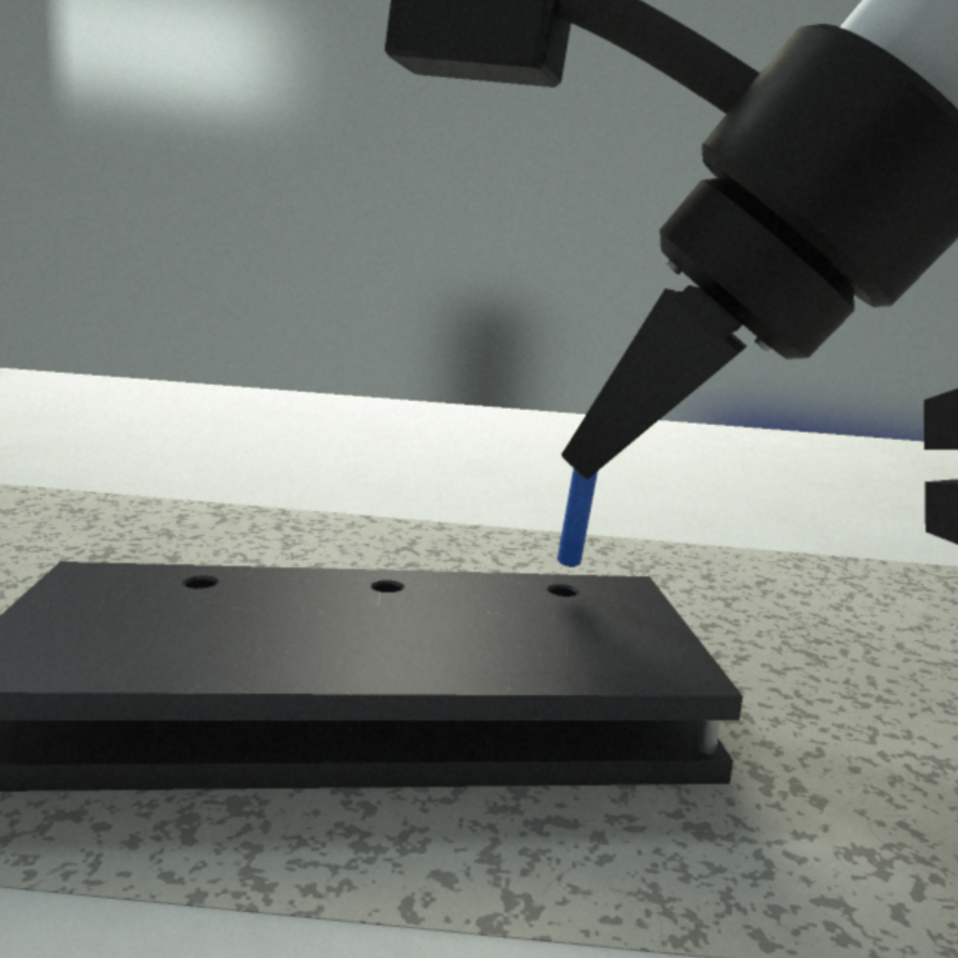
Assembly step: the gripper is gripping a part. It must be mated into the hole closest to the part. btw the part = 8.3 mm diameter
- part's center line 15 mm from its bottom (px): (576, 521)
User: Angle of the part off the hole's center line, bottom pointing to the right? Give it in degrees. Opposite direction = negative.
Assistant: -4.4
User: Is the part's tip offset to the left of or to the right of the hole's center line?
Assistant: right
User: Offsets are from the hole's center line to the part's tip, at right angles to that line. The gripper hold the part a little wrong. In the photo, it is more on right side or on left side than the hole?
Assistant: Right side
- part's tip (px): (568, 563)
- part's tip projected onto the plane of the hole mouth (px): (565, 590)
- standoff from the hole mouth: 9.9 mm
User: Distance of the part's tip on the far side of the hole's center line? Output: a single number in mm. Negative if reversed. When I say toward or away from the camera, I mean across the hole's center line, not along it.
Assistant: -0.1
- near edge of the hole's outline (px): (562, 595)
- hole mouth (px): (563, 590)
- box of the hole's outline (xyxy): [549, 585, 576, 595]
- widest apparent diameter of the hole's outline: 27 px
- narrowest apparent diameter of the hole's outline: 10 px
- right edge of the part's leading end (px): (577, 564)
